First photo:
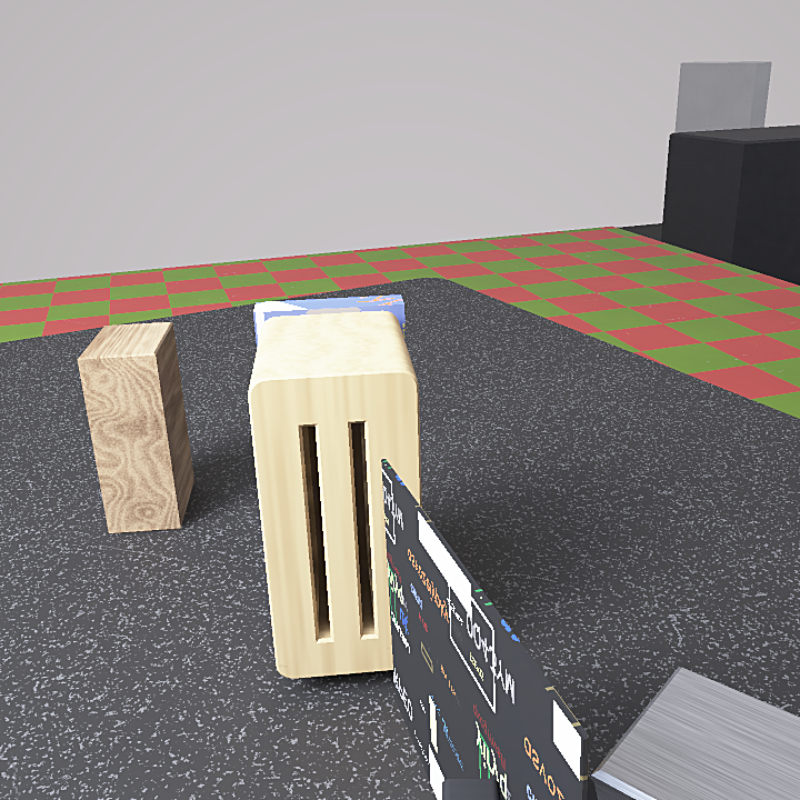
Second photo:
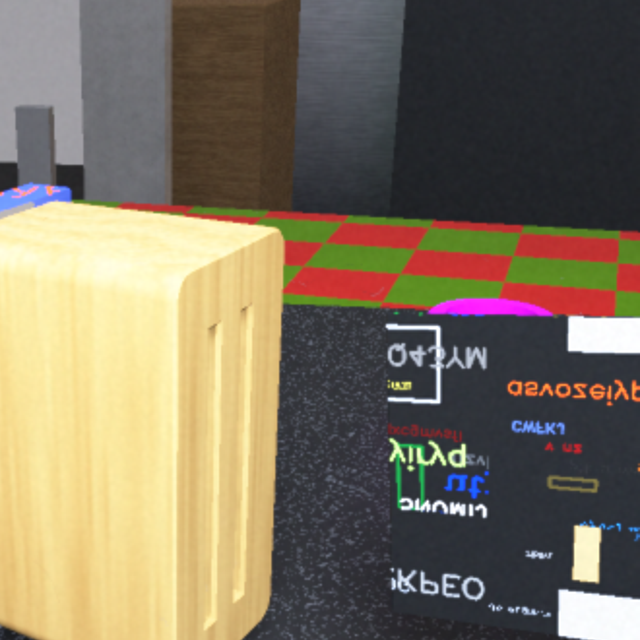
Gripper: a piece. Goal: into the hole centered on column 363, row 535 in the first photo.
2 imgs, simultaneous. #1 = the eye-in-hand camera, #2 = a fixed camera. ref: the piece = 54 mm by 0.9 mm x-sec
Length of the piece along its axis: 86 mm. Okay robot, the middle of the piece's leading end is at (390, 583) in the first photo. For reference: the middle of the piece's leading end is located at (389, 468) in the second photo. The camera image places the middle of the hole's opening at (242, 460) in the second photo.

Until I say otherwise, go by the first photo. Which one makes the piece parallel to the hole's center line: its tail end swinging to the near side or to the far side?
far side
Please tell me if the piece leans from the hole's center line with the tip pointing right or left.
left
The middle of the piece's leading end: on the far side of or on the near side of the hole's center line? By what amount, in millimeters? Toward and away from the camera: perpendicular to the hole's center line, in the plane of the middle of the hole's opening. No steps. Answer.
2.9 mm to the near side
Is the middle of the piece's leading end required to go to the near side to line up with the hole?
no
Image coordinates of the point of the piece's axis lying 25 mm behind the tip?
(425, 649)
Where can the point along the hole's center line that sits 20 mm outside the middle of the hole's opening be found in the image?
(368, 585)
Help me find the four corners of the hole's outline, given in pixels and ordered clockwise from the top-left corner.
(351, 424), (364, 423), (375, 635), (363, 636)
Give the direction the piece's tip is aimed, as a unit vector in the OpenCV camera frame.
[-0.26, -0.26, 0.93]
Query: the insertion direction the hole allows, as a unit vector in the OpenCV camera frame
[-0.10, -0.37, 0.93]
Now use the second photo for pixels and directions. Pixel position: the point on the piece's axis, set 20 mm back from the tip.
(519, 479)
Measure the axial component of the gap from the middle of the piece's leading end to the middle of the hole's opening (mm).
24.9
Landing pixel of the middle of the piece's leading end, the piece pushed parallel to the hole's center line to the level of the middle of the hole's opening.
(254, 436)
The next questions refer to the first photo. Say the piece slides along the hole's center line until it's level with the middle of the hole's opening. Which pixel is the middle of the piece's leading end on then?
(381, 522)
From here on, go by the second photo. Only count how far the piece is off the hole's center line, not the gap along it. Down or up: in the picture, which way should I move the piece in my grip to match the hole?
down
